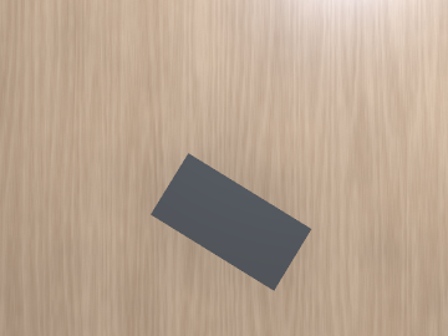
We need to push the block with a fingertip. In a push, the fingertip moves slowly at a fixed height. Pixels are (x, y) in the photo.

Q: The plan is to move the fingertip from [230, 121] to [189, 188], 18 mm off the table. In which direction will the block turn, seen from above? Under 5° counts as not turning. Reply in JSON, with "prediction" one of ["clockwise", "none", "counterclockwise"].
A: {"prediction": "counterclockwise"}

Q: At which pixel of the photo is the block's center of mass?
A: [228, 219]

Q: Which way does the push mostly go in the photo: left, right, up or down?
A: down
